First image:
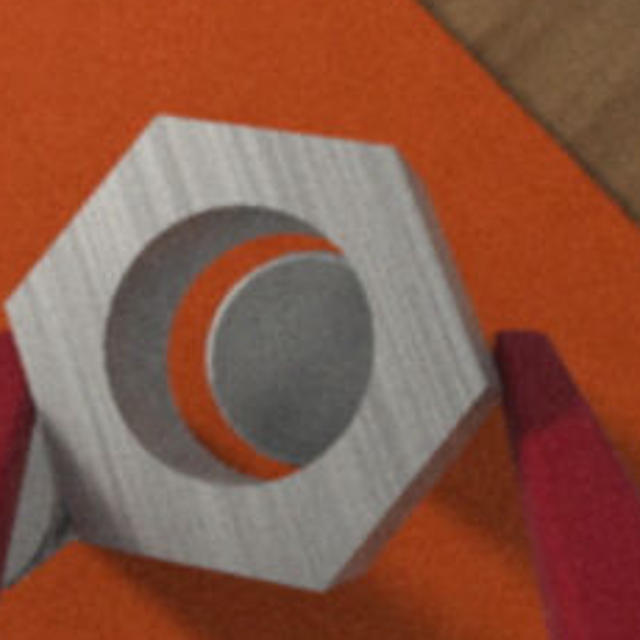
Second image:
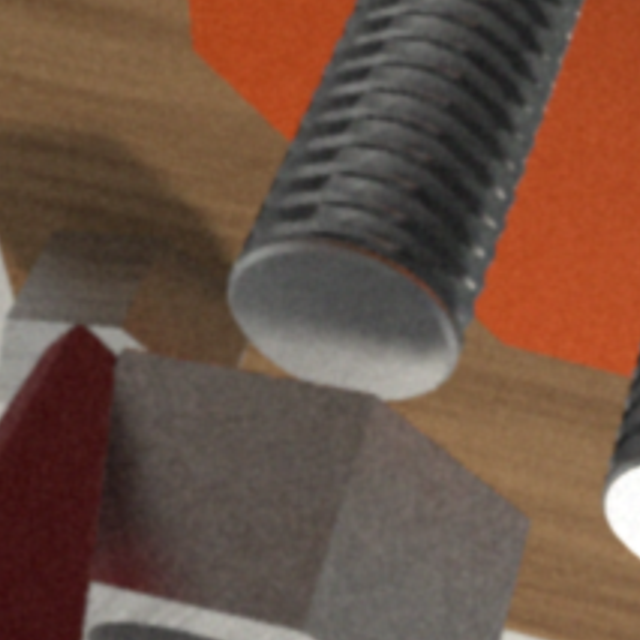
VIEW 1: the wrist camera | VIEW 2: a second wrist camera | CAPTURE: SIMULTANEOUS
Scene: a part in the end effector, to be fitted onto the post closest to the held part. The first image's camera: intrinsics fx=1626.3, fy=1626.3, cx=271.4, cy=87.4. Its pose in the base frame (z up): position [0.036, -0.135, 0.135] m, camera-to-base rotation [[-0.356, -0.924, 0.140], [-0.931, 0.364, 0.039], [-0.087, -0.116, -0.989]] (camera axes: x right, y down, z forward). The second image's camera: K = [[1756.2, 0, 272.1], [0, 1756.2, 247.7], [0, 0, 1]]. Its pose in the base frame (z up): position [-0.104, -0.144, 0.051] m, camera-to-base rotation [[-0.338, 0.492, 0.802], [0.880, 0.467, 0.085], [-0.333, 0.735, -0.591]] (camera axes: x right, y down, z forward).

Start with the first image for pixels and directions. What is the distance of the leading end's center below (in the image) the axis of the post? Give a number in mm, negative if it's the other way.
-1.0
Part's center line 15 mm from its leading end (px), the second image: (241, 622)
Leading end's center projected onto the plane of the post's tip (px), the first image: (296, 349)
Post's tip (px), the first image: (310, 359)
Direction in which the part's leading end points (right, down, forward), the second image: [0.30, -0.84, 0.46]
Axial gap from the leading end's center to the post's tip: 15.0 mm
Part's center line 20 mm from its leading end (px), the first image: (237, 343)
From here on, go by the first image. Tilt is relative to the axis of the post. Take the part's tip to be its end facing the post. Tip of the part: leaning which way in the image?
Right
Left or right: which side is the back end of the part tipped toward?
Left
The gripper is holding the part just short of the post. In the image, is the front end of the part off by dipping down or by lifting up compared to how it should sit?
down
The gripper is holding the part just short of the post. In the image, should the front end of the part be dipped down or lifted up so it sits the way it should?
up
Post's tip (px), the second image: (339, 329)
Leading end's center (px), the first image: (285, 356)
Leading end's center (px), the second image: (292, 468)
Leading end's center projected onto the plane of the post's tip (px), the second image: (343, 341)
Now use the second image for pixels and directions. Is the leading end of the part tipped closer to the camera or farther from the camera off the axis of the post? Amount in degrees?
Closer, 9°
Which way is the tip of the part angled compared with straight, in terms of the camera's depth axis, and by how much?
Toward the camera, 9°
